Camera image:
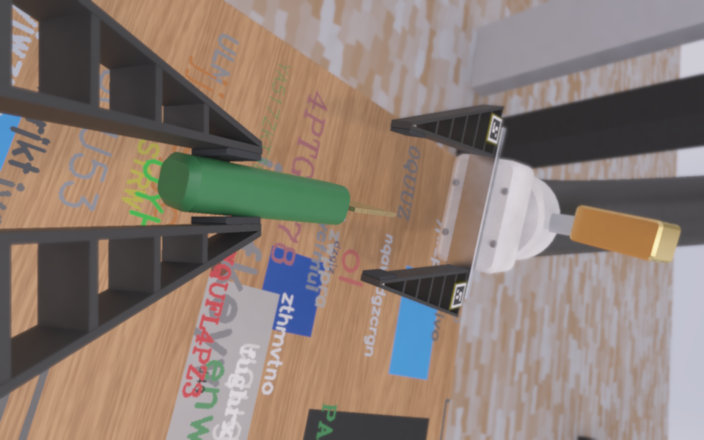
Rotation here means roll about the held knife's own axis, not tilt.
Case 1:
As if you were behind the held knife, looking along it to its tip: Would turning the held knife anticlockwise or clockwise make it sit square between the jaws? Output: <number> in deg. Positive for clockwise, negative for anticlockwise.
-13
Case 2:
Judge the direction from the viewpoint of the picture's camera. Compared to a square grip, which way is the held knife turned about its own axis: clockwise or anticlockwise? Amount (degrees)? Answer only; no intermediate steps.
clockwise, 13°
